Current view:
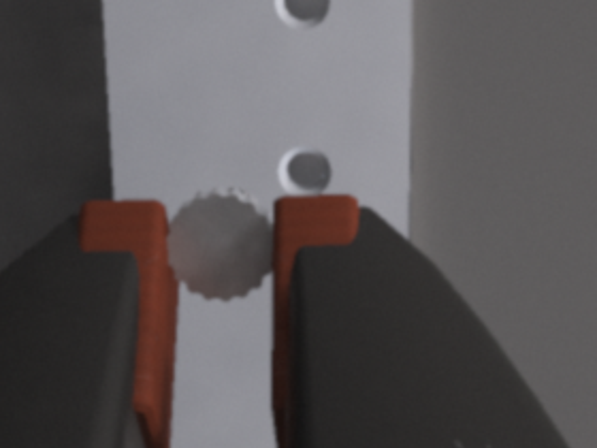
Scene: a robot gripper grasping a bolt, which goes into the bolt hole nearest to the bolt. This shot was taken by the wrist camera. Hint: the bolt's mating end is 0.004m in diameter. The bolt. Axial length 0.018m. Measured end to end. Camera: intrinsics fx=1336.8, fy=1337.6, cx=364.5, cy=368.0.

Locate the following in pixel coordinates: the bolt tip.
(236, 207)

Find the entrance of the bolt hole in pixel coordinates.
(304, 172)

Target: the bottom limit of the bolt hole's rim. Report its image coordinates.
(305, 191)

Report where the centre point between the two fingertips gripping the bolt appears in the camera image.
(225, 238)

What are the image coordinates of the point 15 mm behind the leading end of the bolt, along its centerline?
(223, 240)

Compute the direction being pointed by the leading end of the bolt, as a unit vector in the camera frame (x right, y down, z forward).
[-0.02, -0.31, 0.95]

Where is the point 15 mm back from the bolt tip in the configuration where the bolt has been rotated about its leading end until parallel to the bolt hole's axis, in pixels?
(221, 239)

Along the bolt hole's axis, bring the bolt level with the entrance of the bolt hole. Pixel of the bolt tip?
(248, 178)

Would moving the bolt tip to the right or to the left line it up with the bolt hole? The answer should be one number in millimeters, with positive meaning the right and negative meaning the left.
6.2

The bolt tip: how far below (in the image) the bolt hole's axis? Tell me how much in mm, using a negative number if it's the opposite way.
0.7
